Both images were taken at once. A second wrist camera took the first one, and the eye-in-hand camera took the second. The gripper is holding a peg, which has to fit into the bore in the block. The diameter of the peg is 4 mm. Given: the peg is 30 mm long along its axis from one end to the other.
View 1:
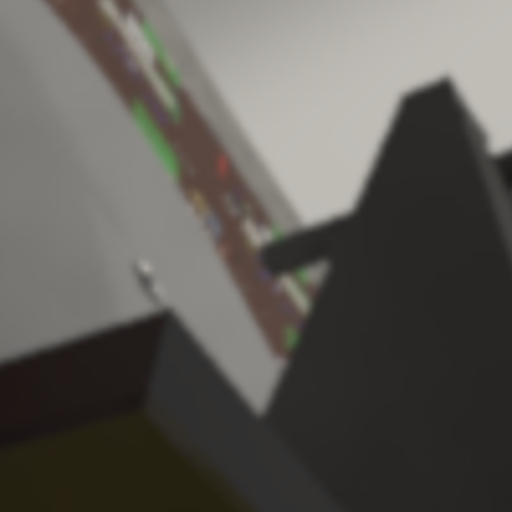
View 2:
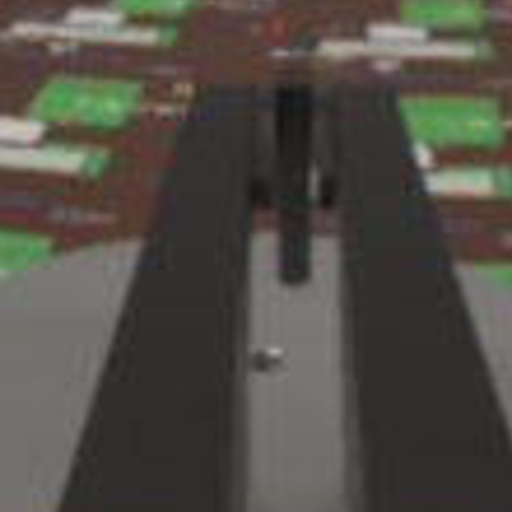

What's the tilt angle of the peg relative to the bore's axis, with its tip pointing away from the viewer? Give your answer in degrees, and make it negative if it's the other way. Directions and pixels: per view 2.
15
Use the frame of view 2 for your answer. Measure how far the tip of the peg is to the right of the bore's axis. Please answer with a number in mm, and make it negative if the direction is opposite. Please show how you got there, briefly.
Tip at [294, 279], bore at [260, 359]
Gap along the axis ≈ 11.5 mm
Pushed straight in, it lands at [293, 360]
Its miss has a component of 33.0 px to the right
Scale that way ≈ 8.51 px/mm
Offset = 33.0 / 8.51 = 3.9 mm
Answer: 3.9
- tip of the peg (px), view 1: [266, 262]
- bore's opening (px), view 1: [148, 283]
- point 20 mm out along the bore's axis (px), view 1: [321, 195]
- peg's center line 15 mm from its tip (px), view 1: [398, 213]
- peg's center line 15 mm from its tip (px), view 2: [293, 181]
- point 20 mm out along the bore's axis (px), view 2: [261, 213]
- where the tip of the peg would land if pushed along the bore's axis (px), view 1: [168, 311]
